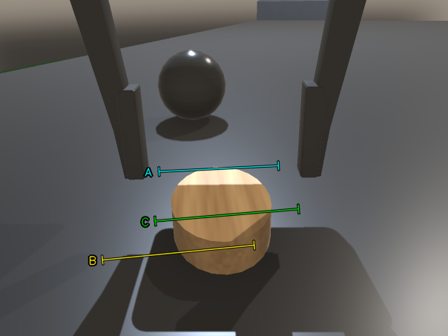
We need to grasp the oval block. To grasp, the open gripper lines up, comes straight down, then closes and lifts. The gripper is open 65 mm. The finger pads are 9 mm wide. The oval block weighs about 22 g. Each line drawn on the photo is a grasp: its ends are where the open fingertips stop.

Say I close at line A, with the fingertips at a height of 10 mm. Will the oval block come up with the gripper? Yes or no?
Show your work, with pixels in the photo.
Open fingertips: (159, 171) and (278, 165)
Way in: clear.
Between the pads: nothing. They close 5 mm to the side of it.
Answer: No
